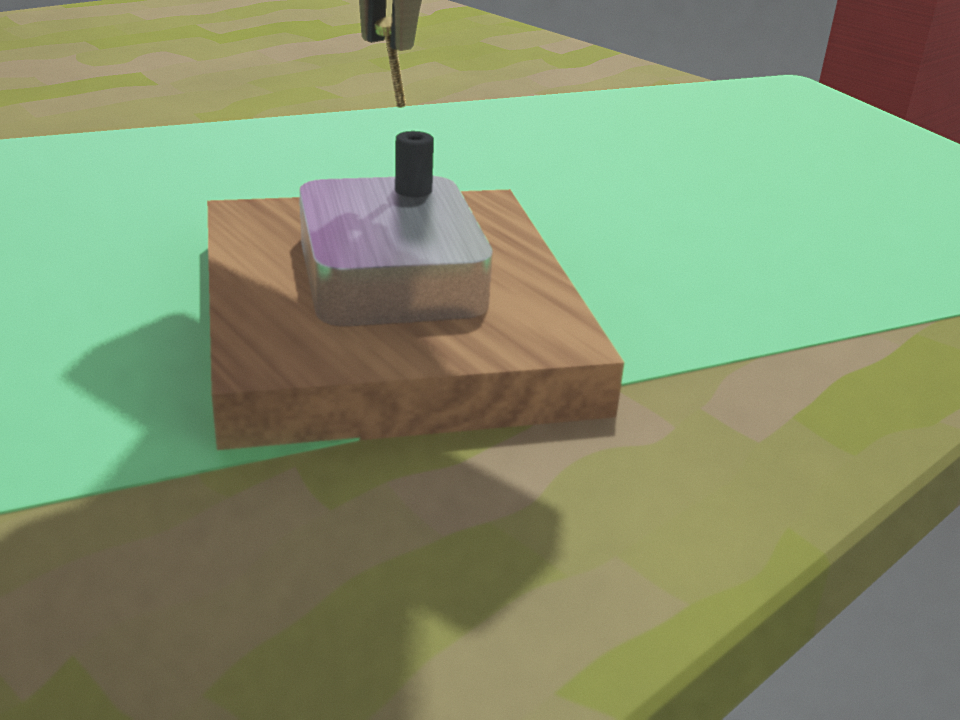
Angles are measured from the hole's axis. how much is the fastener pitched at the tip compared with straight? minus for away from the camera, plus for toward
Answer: -8°

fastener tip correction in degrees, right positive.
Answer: -9

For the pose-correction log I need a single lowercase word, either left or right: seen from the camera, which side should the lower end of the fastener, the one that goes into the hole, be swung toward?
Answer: left

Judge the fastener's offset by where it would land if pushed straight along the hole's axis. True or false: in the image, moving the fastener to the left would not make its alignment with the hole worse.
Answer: False

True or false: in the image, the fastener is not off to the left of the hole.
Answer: False

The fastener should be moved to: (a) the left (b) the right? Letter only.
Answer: b
